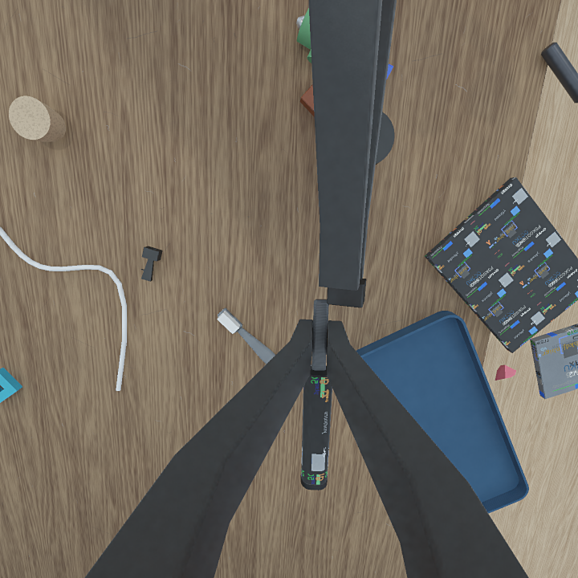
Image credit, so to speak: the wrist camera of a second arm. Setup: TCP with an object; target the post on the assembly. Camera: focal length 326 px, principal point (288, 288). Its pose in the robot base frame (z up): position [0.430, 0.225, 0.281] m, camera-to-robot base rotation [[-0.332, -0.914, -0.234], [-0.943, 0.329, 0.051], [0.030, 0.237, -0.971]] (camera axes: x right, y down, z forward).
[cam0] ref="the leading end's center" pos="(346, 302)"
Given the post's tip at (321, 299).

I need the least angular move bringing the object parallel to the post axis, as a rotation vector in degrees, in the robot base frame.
[-1, -3, 0]
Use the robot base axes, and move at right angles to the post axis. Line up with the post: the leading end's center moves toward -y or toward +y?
+y
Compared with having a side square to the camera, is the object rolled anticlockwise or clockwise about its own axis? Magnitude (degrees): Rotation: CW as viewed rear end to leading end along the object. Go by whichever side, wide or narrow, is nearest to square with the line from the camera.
8 degrees clockwise
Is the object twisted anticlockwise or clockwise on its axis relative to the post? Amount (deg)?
15 degrees clockwise
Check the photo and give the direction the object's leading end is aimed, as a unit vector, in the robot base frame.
[-0.94, 0.34, -0.03]
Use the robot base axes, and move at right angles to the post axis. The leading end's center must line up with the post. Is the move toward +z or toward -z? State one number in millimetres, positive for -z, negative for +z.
4.7
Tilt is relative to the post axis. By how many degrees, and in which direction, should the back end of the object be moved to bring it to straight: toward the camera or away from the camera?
3°, toward the camera
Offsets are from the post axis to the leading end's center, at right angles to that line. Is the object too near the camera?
Yes
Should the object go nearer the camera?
No
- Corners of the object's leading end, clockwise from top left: (331, 297), (364, 300), (362, 308), (326, 304)
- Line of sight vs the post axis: 70 degrees
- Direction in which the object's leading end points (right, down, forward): [-0.01, 0.96, 0.27]
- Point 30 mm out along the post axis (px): (324, 229)
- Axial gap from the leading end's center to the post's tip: 0.5 mm
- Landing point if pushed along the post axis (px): (345, 303)
